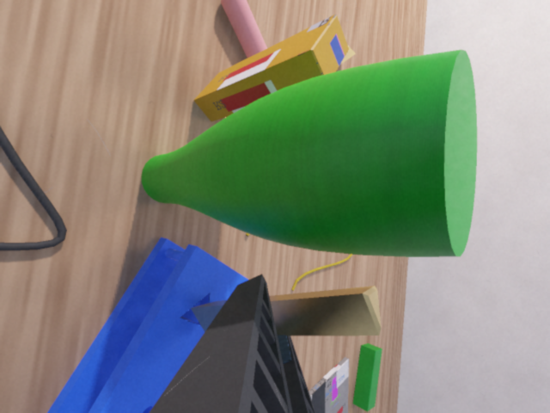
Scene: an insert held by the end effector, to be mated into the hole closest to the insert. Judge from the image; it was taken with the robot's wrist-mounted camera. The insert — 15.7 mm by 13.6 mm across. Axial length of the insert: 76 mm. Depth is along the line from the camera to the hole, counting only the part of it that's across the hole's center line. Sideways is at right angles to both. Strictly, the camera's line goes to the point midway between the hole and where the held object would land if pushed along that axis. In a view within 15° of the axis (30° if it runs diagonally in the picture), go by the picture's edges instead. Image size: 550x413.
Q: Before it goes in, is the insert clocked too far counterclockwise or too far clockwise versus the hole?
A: clockwise
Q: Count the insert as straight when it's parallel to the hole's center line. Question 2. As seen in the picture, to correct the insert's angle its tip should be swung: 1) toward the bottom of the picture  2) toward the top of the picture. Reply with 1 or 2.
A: 2
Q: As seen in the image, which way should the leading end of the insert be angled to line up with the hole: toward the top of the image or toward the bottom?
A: top
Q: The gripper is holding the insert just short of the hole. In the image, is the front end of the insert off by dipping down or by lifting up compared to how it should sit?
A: down
